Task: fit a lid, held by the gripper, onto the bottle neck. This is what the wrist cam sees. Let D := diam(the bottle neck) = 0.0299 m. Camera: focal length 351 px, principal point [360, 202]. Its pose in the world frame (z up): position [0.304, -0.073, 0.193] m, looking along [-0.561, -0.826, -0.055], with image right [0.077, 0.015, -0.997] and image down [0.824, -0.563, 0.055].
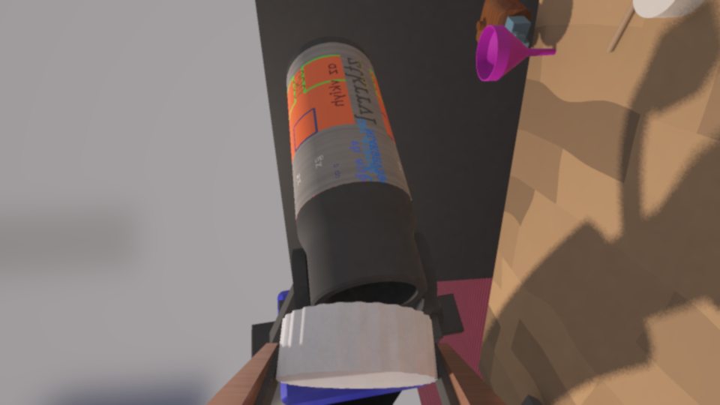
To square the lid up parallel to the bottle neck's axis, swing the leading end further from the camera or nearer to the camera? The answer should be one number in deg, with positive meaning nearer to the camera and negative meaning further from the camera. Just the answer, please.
-1
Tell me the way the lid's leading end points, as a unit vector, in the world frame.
[-1.00, 0.03, -0.08]
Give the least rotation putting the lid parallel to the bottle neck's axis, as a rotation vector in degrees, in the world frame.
[0, 9, 2]
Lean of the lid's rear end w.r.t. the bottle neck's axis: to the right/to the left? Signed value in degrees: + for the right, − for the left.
-9
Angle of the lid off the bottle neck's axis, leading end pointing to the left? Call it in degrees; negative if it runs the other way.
-9
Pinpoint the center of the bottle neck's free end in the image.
[370, 300]
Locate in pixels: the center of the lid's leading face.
[357, 323]
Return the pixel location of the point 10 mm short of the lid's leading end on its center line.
[356, 368]
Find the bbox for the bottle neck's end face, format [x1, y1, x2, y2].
[313, 277, 425, 319]
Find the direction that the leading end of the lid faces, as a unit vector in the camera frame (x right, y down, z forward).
[0.00, -0.84, 0.54]
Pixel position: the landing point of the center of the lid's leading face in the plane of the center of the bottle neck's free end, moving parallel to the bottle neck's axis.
[354, 303]
